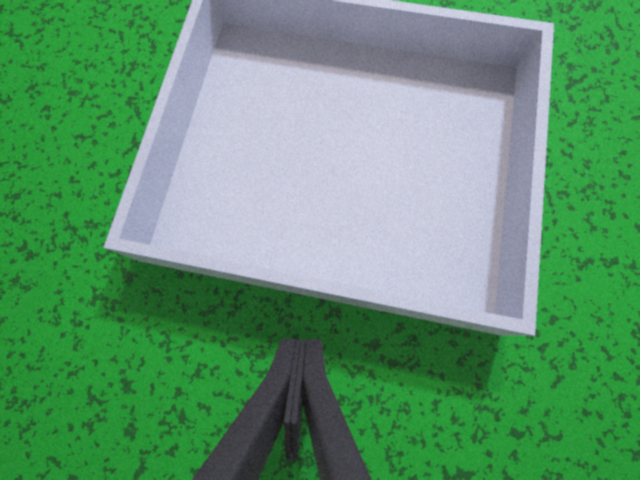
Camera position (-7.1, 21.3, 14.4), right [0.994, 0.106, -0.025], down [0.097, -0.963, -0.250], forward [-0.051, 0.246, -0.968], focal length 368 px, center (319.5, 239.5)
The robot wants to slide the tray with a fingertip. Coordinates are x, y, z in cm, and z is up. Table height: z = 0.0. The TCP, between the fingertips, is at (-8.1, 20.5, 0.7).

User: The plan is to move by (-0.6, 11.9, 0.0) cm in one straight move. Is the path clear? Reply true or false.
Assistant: false

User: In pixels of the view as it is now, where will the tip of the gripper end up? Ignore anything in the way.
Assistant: (321, 70)
